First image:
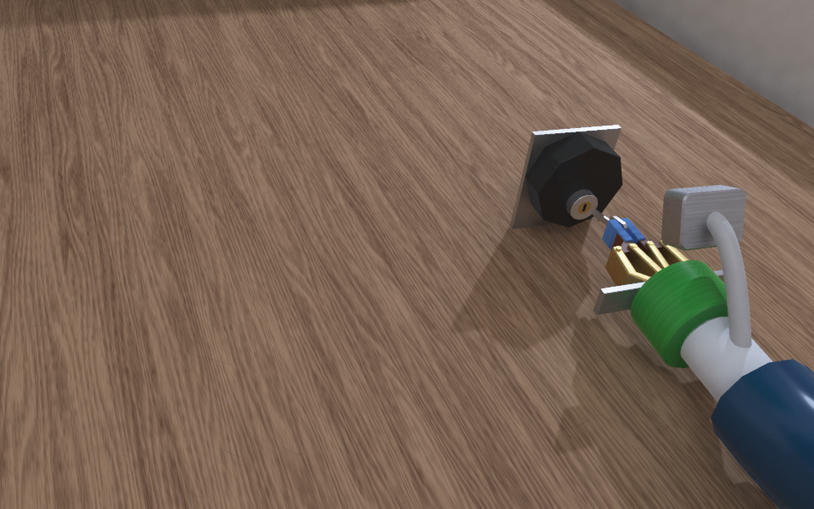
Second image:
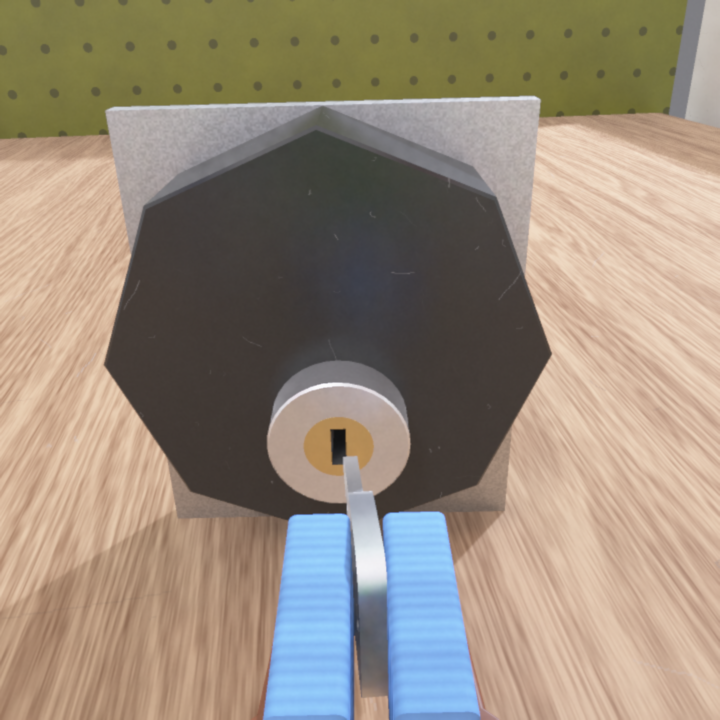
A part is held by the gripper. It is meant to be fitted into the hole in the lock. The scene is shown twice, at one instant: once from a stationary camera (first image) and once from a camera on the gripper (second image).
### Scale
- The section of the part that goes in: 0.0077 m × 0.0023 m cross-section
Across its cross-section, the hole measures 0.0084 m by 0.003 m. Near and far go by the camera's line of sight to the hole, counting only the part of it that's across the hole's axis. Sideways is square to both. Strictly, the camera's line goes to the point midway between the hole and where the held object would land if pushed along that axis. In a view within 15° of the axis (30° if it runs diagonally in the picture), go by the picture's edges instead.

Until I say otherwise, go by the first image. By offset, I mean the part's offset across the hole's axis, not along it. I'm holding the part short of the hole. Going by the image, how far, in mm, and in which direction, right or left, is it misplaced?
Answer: 3.3 mm, right
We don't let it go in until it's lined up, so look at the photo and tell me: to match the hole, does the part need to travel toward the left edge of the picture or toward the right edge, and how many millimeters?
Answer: Toward the left edge, 3.3 mm
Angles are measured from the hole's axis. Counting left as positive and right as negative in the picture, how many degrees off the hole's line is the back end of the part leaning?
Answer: -9°
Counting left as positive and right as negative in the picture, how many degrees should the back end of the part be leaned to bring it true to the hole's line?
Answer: 9°
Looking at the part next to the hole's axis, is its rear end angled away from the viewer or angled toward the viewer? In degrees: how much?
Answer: toward, 4 degrees
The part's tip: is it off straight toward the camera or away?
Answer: Away, by 4°.
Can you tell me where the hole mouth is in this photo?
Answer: x=584, y=207
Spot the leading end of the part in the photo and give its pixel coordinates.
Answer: x=592, y=212
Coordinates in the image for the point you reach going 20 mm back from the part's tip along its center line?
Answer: x=606, y=222
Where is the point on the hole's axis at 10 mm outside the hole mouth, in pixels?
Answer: x=589, y=214
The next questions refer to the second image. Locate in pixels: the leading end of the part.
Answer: x=350, y=468
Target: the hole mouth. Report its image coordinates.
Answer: x=338, y=446
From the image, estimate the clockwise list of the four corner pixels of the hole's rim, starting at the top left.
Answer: x=330, y=428, x=345, y=428, x=347, y=464, x=331, y=464
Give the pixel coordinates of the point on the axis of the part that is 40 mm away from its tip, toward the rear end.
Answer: x=369, y=610
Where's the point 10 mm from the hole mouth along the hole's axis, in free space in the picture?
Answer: x=337, y=477
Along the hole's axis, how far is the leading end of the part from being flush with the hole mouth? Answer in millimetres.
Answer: 10.5 mm
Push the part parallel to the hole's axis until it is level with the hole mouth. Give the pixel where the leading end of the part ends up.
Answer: x=350, y=436
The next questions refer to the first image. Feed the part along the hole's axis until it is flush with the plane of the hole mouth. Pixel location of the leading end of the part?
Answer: x=587, y=205
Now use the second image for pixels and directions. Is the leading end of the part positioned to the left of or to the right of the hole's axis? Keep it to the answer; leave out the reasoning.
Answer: right
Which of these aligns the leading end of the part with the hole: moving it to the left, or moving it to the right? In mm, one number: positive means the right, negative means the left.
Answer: -2.2
